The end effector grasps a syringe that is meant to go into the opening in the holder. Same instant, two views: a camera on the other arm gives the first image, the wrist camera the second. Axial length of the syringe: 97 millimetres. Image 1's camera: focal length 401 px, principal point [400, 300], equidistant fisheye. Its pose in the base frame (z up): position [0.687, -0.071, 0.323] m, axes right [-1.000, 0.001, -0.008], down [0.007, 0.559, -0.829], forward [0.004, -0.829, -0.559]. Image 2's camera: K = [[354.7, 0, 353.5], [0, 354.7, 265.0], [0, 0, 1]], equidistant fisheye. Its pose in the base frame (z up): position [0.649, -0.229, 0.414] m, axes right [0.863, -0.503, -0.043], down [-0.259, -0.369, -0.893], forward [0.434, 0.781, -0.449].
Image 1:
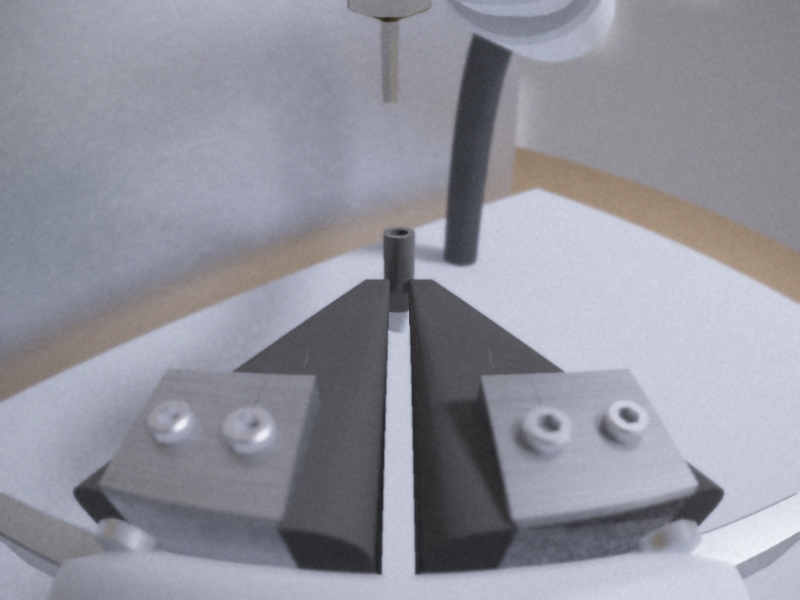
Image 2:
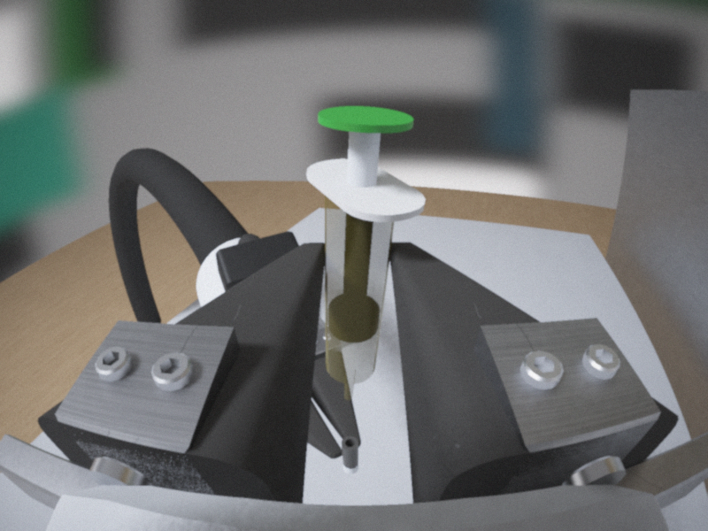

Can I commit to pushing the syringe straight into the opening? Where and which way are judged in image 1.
Not yet. Swing the syringe's tail end 6 deg toward the camera, pivoting on its tip. Shift the syringe 0.18 cm right and 0.28 cm away from the camera. Then push it straight in.

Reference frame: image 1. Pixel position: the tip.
[389, 103]

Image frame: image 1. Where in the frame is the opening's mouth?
[399, 232]

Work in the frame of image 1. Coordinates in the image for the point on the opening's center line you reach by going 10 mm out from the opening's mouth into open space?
[399, 187]

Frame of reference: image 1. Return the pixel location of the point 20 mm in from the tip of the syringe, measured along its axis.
[389, 5]

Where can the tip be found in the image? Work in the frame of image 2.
[348, 397]

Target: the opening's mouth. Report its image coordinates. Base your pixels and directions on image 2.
[349, 443]

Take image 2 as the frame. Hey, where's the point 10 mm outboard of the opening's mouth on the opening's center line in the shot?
[349, 430]

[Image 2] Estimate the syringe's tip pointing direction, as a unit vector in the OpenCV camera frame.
[-0.05, 0.81, 0.58]

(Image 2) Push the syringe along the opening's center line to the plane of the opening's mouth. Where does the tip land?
[350, 436]

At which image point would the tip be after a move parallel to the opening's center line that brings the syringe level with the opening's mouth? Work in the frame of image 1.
[390, 237]

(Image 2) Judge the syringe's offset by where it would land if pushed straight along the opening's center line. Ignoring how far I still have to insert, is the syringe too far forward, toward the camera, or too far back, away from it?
It's too far back.

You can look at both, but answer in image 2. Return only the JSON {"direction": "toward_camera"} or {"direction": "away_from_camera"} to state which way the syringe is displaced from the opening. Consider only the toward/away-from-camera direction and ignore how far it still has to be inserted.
{"direction": "away_from_camera"}
